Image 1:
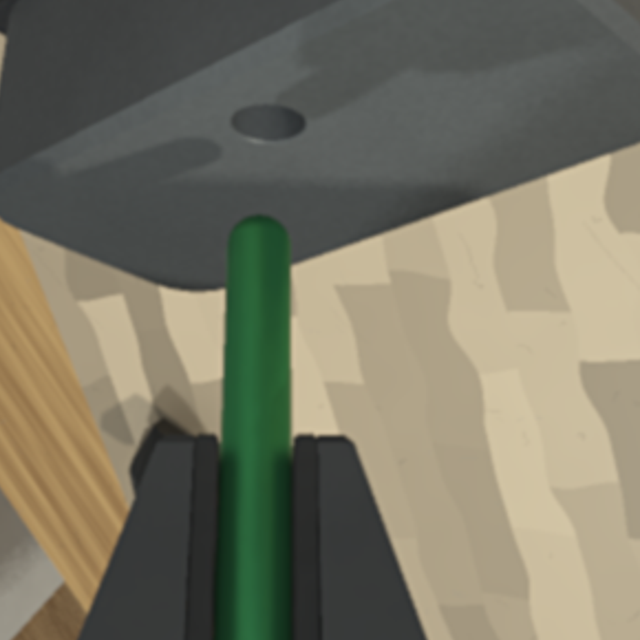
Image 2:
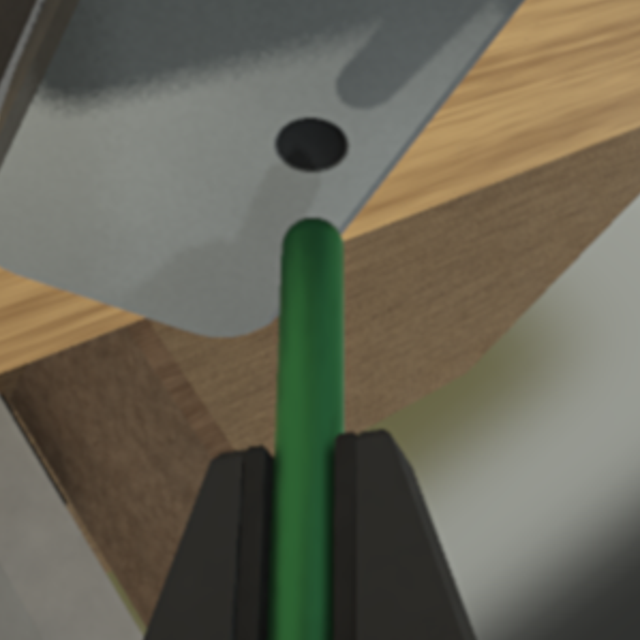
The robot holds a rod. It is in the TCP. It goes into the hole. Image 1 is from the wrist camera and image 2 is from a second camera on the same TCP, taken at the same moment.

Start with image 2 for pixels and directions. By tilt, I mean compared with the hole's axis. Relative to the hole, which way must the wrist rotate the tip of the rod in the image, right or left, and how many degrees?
Right, 1.7 degrees

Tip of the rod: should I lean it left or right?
Right.

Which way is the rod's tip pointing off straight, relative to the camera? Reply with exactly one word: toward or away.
toward

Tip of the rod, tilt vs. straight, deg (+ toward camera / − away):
8.8°
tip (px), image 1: (259, 220)
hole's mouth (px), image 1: (268, 124)
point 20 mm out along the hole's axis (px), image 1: (259, 325)
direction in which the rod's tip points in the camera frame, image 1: [-0.02, -0.79, 0.61]
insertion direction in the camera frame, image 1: [0.01, -0.88, 0.48]
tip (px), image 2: (313, 223)
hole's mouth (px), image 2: (311, 145)
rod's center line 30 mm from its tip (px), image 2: (307, 546)
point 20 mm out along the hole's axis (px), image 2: (302, 303)
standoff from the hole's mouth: 10 mm
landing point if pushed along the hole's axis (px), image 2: (317, 147)
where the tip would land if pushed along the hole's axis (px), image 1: (263, 122)

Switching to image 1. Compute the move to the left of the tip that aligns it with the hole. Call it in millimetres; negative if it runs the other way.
0
